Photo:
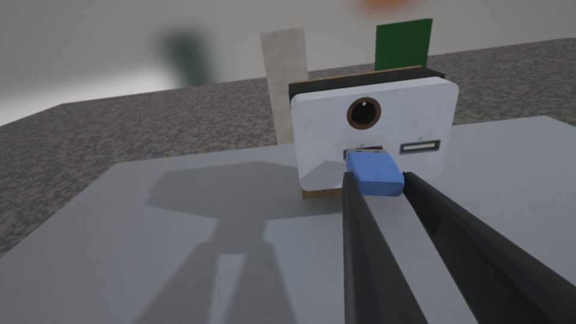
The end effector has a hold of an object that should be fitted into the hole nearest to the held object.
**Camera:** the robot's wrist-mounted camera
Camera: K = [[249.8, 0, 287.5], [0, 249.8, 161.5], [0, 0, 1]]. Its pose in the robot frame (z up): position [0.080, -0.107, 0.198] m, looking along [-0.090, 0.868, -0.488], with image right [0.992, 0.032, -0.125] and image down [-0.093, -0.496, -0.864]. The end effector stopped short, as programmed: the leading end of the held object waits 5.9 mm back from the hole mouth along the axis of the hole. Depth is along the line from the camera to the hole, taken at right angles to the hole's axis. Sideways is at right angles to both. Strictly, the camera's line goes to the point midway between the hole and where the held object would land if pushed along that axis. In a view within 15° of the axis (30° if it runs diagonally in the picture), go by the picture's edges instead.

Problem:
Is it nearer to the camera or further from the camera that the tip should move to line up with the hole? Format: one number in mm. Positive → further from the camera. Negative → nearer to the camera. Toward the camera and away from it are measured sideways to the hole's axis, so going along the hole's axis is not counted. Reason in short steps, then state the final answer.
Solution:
Tip at x=365, y=154, hole at x=362, y=153
Gap along the axis ≈ 5.9 mm
Pushed straight in, it lands at x=363, y=149
Its miss has a component of 3.3 px nearer to the camera
Scale that way ≈ 1.33 px/mm
Offset = 3.3 / 1.33 = 2.5 mm
=> +2.5
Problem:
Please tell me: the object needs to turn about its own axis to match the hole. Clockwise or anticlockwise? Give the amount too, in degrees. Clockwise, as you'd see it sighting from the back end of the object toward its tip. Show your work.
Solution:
Across its tip, its midline runs from x=346, y=153 to x=385, y=154
Matched to the hole, that would run from x=345, y=155 to x=385, y=152
So it's rolled about 7° clockwise
=> 7° anticlockwise
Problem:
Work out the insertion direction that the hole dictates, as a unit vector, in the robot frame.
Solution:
[-0.03, 1.00, 0.00]
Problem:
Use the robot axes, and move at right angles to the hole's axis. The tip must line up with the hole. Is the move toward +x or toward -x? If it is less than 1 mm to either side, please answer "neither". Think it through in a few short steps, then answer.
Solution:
Move to the right ≈ -1.2 mm, along [0.90, 0.03, 0.44]
Move further from the camera ≈ 2.5 mm, along [0.44, 0.01, -0.90]
x: -1.2 × 0.9 + 2.5 × 0.44 = 0.0 mm
=> neither
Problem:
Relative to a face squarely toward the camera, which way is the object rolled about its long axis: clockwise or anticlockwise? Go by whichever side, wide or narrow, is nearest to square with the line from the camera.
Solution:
clockwise
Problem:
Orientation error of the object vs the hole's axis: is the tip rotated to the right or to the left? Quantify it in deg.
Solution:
4° right
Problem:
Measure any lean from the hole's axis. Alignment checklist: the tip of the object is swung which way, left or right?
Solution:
right
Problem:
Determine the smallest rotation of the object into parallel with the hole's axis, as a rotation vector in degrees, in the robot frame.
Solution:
[0, 0, 4]
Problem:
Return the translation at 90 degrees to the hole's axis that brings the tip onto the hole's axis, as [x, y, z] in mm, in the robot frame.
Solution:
[0.0, 0.0, -2.8]
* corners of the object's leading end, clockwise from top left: x=346, y=148, x=386, y=149, x=384, y=159, x=345, y=158
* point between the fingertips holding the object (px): x=375, y=179
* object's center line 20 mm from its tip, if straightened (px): x=375, y=170
